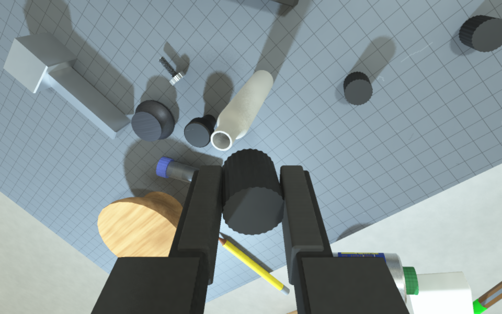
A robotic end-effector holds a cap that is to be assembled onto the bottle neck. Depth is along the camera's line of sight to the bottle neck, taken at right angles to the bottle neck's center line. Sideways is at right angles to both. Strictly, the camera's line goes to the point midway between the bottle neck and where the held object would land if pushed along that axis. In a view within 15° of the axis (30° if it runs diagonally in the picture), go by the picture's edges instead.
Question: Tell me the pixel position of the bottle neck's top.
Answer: (221, 140)
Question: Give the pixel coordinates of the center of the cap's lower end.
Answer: (248, 171)
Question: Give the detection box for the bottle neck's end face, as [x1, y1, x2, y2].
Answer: [210, 130, 232, 150]
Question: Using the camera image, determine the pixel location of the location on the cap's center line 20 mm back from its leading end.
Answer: (254, 208)
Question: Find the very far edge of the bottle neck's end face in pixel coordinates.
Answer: (216, 149)
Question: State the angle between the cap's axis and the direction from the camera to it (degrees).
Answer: 35 degrees
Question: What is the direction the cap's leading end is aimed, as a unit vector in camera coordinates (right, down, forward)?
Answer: [-0.10, -0.51, 0.85]
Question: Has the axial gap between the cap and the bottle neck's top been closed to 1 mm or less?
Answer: No
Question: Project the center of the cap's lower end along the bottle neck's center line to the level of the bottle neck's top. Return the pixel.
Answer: (268, 124)
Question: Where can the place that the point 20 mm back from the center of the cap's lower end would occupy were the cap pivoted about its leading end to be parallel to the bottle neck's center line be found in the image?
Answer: (233, 206)
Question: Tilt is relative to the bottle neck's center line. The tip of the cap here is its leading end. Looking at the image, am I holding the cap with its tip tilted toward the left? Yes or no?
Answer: Yes
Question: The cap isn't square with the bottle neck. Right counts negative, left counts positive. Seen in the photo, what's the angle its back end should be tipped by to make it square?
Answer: 17°
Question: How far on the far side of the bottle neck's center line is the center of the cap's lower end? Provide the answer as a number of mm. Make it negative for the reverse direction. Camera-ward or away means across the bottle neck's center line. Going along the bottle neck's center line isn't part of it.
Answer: -21
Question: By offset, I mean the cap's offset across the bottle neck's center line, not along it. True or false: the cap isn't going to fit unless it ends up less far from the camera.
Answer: False
